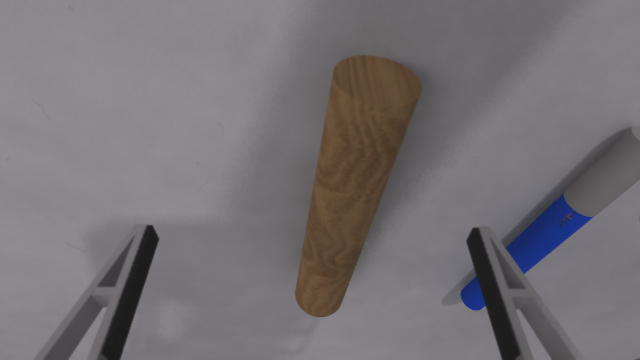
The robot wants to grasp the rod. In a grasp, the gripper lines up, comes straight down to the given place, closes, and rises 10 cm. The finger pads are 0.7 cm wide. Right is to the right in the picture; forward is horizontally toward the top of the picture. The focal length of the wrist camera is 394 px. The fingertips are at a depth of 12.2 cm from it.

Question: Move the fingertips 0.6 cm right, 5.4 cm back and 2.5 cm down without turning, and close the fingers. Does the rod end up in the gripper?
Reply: No.

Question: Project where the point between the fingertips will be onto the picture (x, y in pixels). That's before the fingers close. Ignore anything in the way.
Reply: (328, 255)

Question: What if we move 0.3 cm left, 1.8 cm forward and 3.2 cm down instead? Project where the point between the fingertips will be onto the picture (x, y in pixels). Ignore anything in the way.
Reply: (306, 120)
